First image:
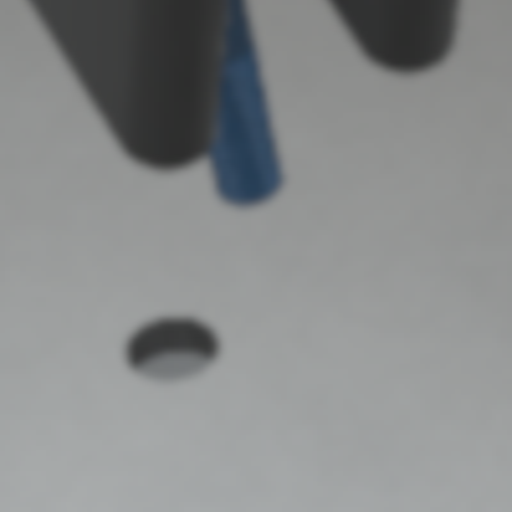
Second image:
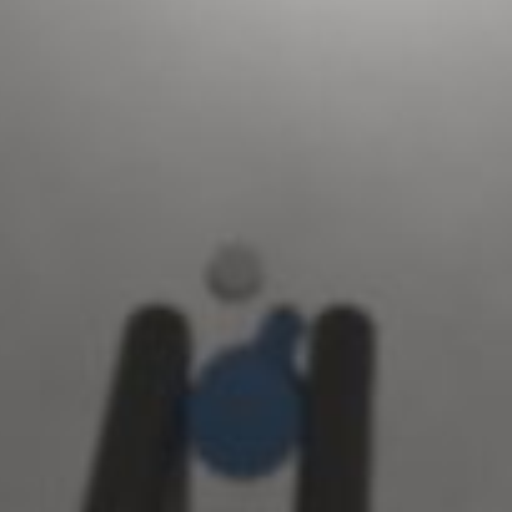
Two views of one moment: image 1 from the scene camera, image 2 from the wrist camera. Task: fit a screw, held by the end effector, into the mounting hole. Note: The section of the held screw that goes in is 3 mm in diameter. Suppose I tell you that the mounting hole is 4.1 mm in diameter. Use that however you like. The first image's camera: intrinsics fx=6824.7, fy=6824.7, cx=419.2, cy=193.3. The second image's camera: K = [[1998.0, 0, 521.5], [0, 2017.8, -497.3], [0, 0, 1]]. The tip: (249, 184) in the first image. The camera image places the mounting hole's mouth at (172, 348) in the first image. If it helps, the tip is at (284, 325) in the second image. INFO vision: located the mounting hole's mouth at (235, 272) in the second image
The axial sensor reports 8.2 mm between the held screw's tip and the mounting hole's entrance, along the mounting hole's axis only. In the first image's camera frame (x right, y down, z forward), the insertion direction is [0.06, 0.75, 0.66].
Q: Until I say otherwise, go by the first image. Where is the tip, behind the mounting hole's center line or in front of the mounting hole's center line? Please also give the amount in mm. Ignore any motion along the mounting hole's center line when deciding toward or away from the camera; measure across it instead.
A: behind, 0.7 mm

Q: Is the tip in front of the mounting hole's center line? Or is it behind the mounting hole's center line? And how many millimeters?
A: behind, 0.7 mm

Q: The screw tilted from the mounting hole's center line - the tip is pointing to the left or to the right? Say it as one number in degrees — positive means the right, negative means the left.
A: 5

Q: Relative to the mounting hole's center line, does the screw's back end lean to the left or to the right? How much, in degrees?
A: left, 5°
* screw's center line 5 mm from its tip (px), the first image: (231, 98)
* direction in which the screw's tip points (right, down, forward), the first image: [0.14, 0.72, 0.69]
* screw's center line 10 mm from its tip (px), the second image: (261, 379)
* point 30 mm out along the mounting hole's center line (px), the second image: (192, 435)
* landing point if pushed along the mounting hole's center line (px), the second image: (290, 287)
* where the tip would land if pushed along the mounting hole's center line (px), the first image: (264, 328)

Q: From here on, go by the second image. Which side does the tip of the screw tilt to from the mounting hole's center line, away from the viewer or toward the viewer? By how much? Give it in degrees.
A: toward, 1°

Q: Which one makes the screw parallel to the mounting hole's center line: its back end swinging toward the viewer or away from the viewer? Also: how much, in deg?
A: toward, 1°
